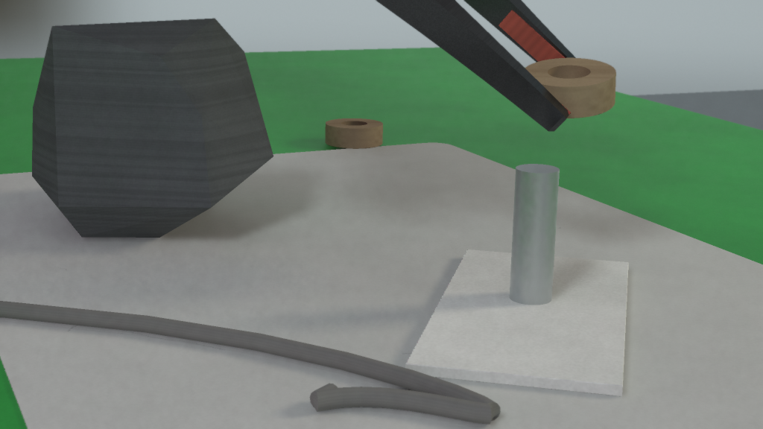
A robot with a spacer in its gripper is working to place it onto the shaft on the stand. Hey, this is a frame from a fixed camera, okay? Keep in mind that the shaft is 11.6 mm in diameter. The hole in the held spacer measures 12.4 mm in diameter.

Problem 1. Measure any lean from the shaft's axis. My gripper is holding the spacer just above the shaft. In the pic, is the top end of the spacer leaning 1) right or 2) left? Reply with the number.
2

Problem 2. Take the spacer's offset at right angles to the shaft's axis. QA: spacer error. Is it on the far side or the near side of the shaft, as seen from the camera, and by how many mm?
Far side, 38 mm

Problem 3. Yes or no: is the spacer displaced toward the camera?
No

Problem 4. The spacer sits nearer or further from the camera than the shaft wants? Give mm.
Further, 38 mm.

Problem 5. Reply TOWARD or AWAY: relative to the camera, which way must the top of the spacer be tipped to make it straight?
AWAY

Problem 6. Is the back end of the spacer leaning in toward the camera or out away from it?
toward

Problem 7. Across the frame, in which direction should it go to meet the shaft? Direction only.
left

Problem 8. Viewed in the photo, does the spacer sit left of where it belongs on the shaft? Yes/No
No
